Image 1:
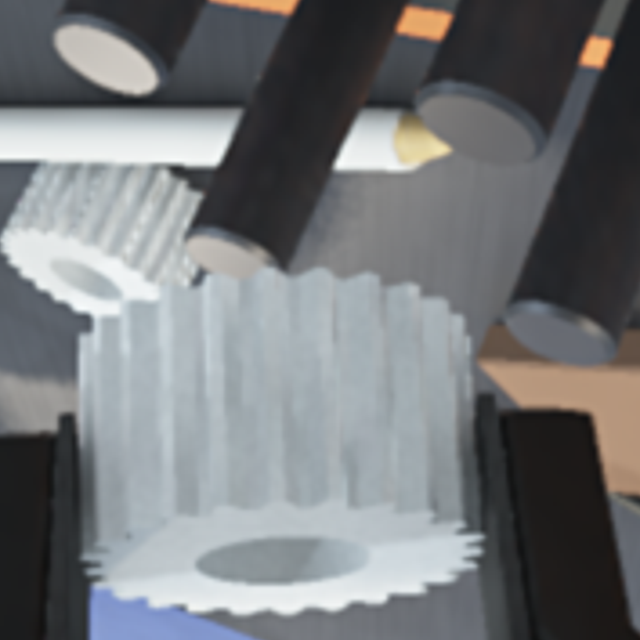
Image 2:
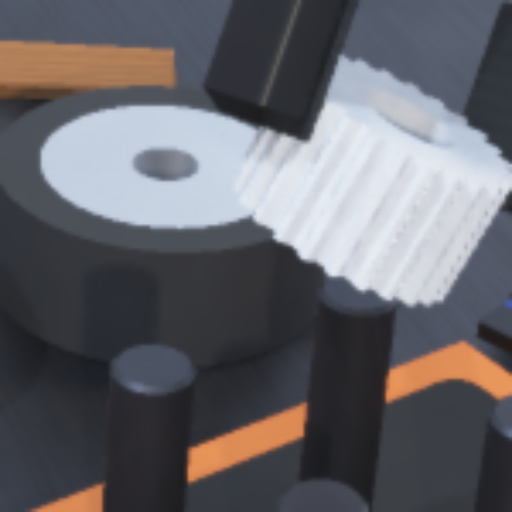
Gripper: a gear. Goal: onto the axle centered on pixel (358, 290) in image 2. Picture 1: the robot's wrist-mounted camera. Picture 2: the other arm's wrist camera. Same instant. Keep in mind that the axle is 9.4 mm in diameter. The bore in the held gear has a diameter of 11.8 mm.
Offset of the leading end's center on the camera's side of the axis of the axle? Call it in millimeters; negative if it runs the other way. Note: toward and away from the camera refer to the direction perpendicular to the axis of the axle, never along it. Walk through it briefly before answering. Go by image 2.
Image 2: leading end at (339, 234), axle at (358, 290)
Image 1: leading end at (273, 345), axle at (476, 131)
Let g be the gap along the axis, d the offset away from image 2's camera, and s the offset to the right in image 2
s ≈ -2.9 mm
In image 2 it looks 5.9 mm out along the axis: 0.85 g + 0.53 d = 5.9
In image 1 it looks 19.2 mm out along the axis: 0.88 g - 0.44 d + 0.15 s = 19.2
Solving: g = 15.5 mm, d = -13.7 mm
=> 13.7
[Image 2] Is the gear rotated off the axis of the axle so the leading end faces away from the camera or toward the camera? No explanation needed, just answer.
toward
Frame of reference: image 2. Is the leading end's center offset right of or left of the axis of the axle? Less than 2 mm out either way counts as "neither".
left
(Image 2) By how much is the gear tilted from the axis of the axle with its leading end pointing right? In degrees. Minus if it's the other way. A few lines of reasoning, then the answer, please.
Leading end at (339, 234)
10 mm back along its center line: (384, 158)
If it were straight, that would be at (348, 154)
The difference has a component of 36.1 px right
At about 9.25 px/mm, that's 36.1 / 9.25 = 3.9 mm
Its tail end leans asin(3.9 / 10) = 23° that way, so its leading end points left
=> -23
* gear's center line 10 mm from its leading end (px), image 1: (280, 484)
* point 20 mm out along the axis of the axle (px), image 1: (367, 389)
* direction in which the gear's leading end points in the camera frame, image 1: [-0.05, -0.90, 0.44]
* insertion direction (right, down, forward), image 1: [0.38, -0.82, 0.42]
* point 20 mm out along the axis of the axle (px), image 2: (376, 141)
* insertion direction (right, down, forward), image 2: [-0.11, 0.88, 0.47]
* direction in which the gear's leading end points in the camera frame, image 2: [-0.49, 0.83, 0.27]
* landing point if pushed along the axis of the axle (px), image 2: (326, 351)
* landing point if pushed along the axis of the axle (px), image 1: (355, 164)
